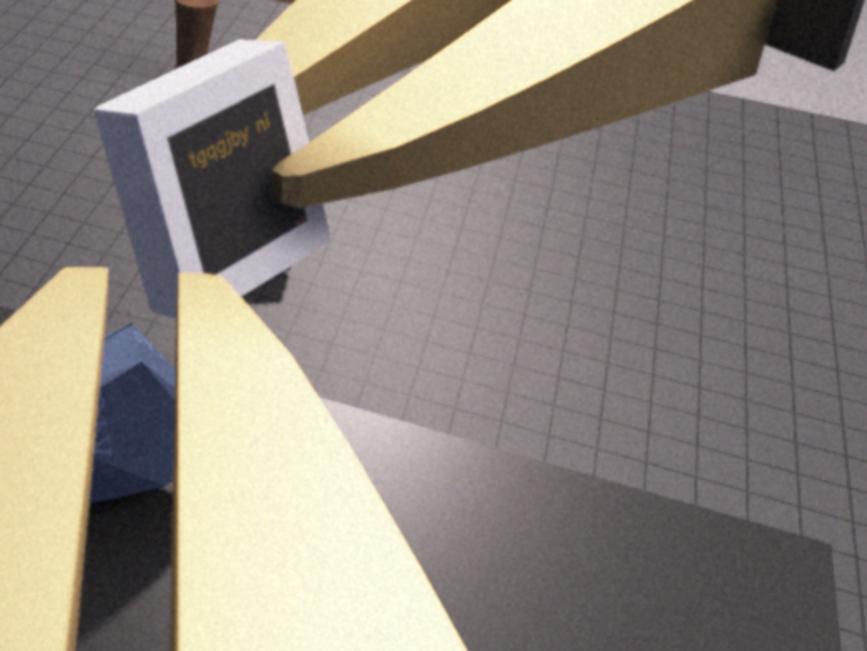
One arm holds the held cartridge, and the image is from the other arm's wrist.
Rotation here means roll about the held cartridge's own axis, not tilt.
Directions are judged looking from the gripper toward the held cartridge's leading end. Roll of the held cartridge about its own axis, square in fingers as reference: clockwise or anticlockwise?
Clockwise
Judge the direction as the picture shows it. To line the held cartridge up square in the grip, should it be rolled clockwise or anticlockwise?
Clockwise
